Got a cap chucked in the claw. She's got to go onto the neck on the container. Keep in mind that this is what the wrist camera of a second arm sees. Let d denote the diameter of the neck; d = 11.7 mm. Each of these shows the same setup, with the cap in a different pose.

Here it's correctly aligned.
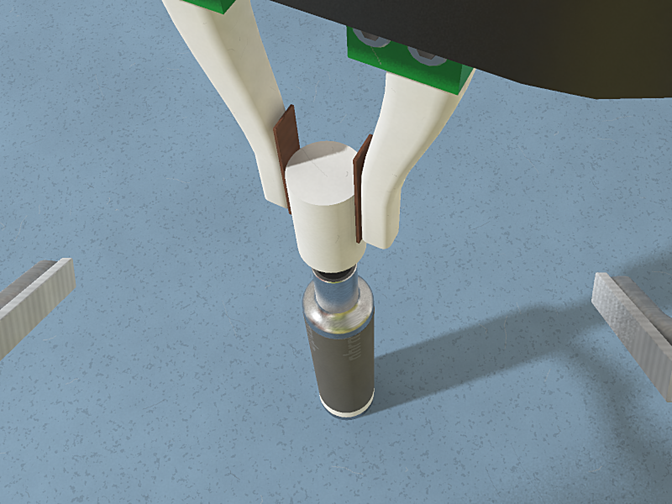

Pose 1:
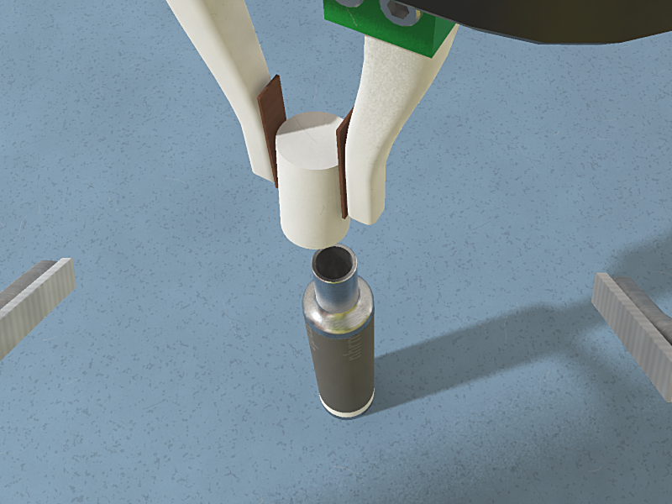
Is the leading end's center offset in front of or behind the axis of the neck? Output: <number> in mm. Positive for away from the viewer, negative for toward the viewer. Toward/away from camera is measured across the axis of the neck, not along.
+4.6
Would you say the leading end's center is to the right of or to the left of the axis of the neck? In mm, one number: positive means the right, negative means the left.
-3.4
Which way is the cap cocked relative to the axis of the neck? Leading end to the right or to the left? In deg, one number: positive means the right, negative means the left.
-5
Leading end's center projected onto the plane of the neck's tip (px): x=318, y=248
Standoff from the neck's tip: 12.6 mm

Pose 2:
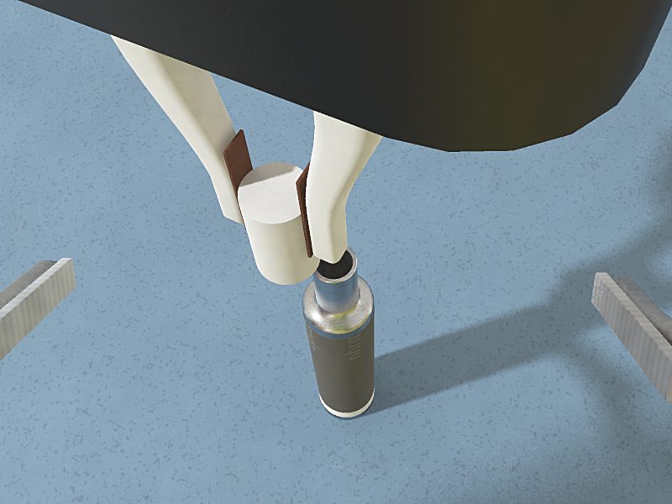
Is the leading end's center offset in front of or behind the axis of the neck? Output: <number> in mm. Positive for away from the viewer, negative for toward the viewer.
+3.7
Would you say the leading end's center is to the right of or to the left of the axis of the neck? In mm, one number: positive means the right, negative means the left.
-11.2
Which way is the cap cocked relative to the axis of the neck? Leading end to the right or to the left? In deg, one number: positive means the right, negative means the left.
0
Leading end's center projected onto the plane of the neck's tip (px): x=288, y=256
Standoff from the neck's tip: 0.2 mm

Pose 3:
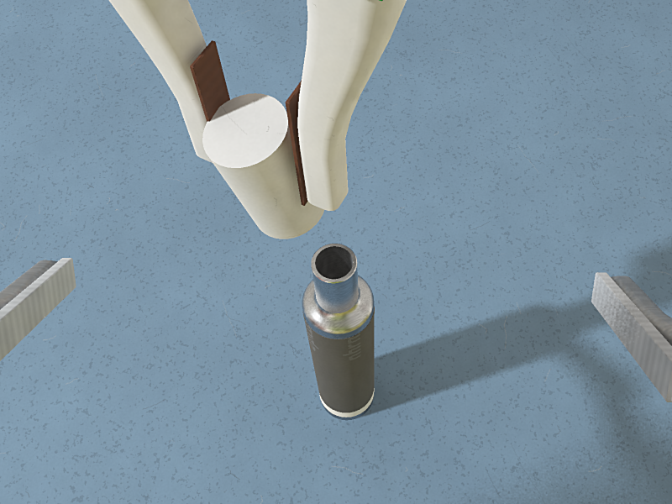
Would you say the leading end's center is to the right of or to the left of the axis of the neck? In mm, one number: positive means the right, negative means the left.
-8.4
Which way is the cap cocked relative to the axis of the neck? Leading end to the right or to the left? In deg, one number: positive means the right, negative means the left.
+11
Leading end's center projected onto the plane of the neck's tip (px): x=300, y=266
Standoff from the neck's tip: 27.0 mm
